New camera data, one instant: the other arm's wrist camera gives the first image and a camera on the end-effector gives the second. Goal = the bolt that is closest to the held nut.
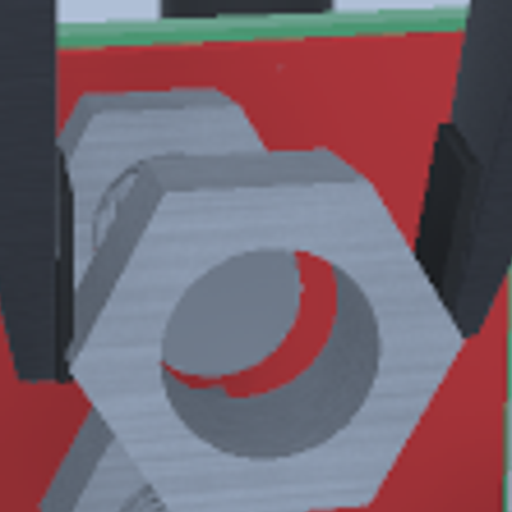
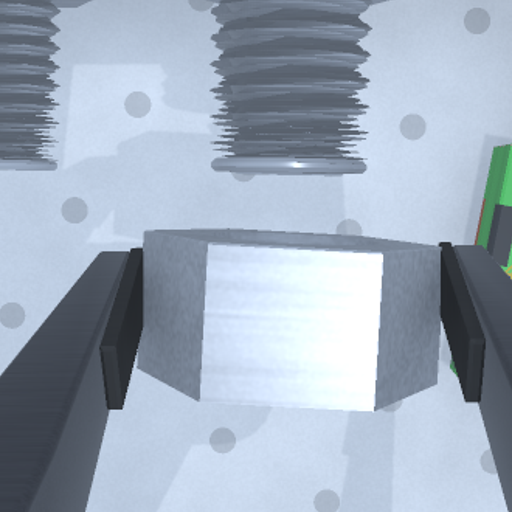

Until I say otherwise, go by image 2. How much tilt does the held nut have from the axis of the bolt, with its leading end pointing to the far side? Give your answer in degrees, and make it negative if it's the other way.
0
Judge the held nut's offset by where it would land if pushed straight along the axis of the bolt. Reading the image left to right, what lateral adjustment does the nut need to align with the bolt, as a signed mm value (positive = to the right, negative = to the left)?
-1.1 mm
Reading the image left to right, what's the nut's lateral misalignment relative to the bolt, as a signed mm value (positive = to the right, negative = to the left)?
+1.1 mm
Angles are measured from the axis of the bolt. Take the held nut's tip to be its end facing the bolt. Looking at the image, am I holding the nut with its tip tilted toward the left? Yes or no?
No
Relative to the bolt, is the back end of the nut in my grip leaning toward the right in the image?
No
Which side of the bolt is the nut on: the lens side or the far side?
the lens side
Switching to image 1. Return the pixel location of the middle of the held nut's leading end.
(240, 304)
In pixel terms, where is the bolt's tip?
(217, 295)
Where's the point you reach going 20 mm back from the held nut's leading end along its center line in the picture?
(270, 354)
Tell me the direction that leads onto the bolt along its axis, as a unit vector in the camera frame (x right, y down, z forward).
[-0.20, -0.26, 0.94]
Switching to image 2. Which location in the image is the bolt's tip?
(288, 172)
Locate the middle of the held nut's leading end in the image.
(295, 238)
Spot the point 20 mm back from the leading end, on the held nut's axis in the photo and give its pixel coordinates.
(287, 373)
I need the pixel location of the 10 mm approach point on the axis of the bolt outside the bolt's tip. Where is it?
(287, 239)
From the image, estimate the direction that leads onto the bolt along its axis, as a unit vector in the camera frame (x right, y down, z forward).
[0.02, -1.00, -0.04]
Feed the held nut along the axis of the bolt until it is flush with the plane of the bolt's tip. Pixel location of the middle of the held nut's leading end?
(296, 172)
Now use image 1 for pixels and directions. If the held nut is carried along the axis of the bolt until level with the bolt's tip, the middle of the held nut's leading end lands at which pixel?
(224, 284)
